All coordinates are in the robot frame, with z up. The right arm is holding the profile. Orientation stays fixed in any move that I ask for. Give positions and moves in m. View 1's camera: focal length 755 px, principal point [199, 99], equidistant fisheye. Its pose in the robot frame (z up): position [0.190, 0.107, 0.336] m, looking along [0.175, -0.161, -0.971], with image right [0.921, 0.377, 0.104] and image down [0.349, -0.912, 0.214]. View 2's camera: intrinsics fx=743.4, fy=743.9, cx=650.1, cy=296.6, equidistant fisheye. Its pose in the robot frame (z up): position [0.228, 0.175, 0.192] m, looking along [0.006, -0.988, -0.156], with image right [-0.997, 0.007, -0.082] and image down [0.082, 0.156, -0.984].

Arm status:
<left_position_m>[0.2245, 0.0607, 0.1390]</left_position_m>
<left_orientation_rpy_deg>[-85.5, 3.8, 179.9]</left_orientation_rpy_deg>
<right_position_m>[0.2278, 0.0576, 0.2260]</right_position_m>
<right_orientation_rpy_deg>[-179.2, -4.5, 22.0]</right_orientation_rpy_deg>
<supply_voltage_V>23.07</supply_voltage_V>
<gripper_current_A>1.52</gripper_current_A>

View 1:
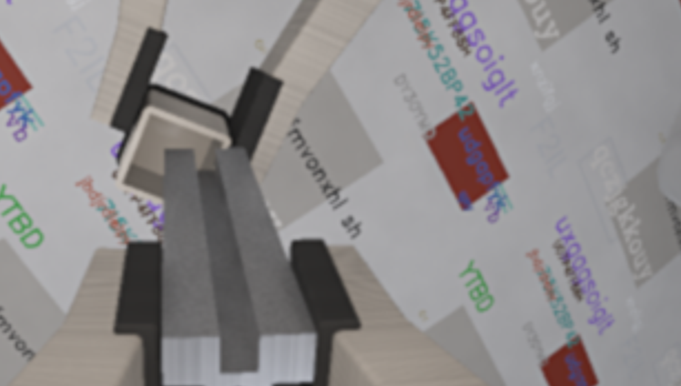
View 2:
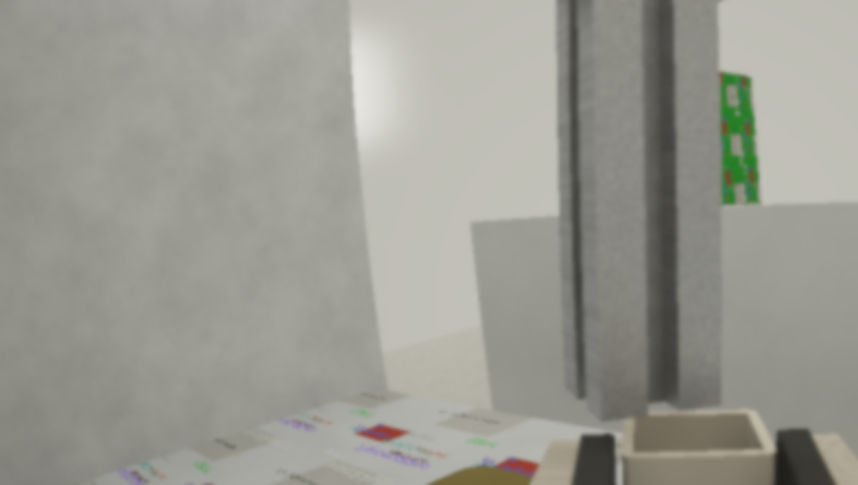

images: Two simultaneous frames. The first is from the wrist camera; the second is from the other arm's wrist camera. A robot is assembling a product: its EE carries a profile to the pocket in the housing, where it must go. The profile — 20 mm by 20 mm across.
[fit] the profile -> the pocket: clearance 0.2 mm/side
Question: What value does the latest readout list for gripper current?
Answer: 1.52 A
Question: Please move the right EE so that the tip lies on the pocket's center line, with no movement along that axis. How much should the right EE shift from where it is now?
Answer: [-0.0090, 0.0012, -0.0006]
